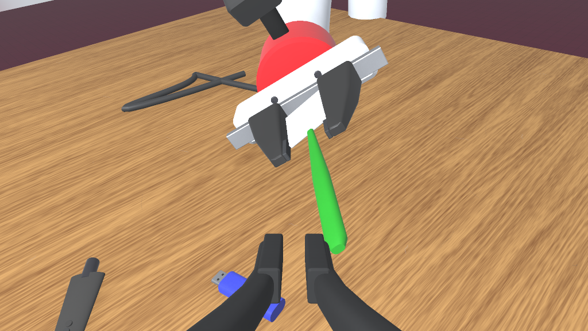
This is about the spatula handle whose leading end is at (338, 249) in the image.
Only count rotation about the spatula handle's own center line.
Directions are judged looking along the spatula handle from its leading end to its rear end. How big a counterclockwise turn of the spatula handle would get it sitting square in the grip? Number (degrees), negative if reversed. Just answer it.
-10
